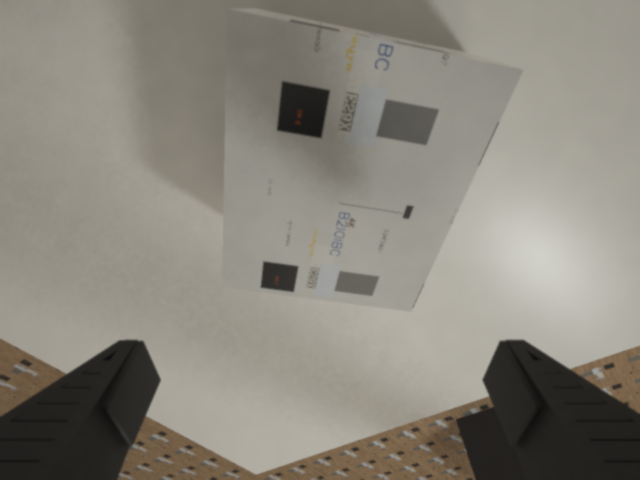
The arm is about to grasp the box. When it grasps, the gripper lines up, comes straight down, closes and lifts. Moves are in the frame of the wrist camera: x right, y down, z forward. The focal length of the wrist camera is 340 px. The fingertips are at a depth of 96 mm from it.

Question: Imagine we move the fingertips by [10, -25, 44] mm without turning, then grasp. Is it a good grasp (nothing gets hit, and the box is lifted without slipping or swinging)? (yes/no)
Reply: no
